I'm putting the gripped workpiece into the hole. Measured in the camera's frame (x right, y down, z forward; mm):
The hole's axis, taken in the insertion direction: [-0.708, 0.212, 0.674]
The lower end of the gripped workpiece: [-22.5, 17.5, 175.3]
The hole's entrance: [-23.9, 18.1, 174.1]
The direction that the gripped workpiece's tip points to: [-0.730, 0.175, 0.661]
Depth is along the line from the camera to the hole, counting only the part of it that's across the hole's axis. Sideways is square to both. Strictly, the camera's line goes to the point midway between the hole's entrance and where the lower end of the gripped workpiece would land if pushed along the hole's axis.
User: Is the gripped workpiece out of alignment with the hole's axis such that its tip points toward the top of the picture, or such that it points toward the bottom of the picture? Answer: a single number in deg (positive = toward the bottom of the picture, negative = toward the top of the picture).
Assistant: -2.3

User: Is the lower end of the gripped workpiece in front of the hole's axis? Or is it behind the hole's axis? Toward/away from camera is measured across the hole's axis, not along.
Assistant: Behind

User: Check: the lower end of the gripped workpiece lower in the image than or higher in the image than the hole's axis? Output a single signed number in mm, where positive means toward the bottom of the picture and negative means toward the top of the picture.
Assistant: -0.3

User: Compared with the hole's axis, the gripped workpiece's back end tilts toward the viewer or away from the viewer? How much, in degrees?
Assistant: Away, 1.2 deg
